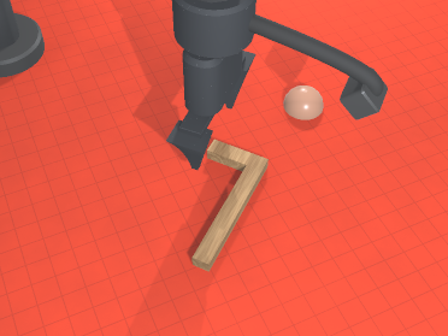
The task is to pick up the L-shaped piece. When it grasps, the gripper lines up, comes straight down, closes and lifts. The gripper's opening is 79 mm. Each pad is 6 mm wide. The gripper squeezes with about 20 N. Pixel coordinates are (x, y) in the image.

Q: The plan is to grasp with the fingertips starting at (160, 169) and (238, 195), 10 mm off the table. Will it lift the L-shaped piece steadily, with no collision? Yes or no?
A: No
